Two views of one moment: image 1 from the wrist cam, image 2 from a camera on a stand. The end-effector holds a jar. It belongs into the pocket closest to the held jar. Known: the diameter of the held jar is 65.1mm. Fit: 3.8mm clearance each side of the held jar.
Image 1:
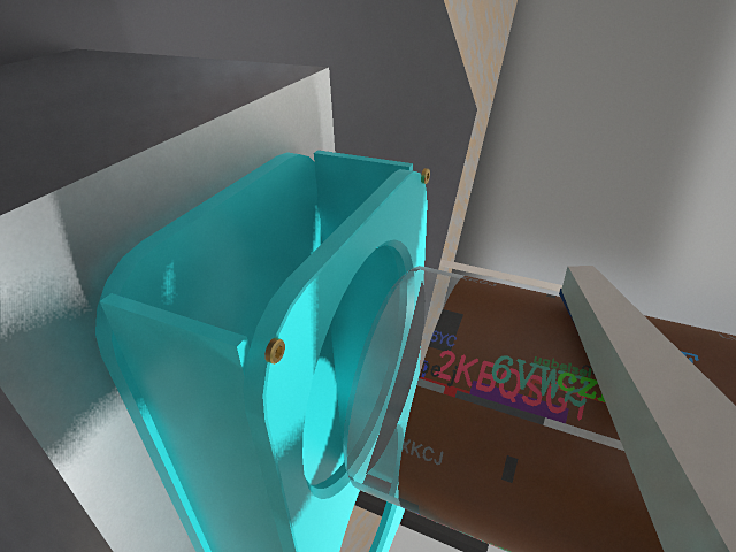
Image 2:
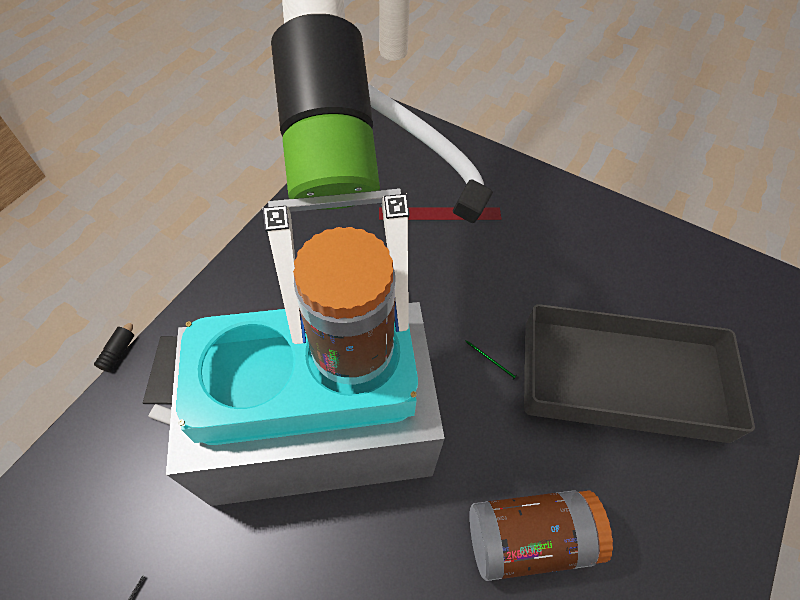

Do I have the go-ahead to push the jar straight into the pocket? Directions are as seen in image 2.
Yes. It's lined up and straight, so guide it straight in.
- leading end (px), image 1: (390,372)
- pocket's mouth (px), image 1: (370,366)
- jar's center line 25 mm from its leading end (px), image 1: (475,399)
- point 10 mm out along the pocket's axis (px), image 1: (401,376)
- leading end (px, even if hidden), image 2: (352,347)
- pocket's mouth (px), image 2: (352,350)
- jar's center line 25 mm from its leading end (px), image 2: (350,332)
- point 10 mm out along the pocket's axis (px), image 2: (352,345)
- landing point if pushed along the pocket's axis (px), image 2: (352,350)
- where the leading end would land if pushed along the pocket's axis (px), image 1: (370,366)
